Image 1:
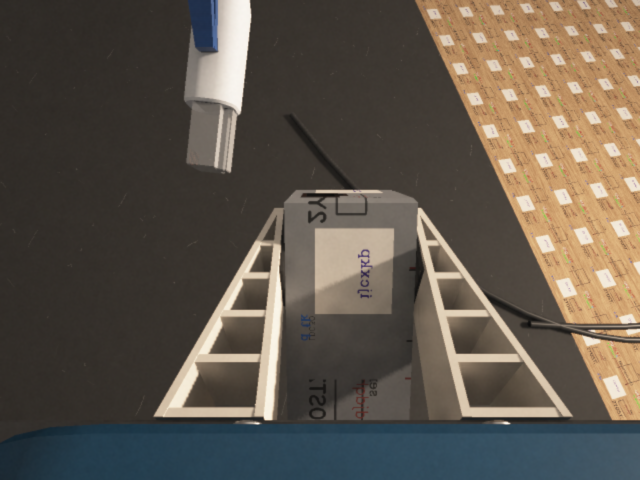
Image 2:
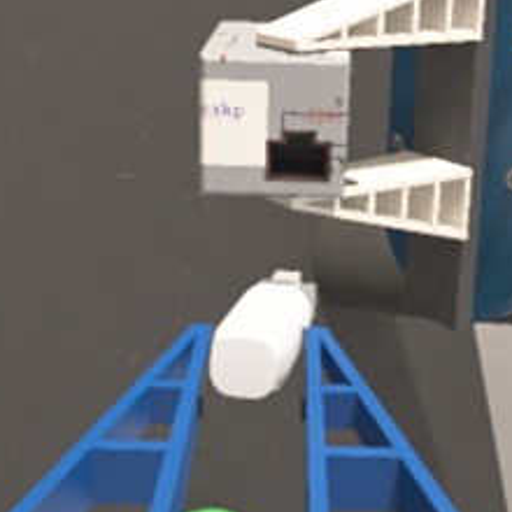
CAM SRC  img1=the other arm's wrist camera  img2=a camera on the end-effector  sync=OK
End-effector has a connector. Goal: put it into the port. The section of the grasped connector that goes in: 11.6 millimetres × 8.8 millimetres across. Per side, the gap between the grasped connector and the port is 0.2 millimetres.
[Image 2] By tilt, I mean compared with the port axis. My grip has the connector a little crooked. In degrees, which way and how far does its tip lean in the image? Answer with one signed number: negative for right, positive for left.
-9°
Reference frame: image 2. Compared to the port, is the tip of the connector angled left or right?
Right.
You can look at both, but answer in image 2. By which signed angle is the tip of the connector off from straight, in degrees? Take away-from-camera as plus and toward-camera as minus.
+7°
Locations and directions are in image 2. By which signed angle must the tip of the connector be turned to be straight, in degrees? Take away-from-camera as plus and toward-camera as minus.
-7°
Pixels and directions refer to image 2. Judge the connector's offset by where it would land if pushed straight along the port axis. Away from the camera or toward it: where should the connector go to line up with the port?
Toward it
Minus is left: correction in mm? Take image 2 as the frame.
1 mm
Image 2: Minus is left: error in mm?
-1 mm
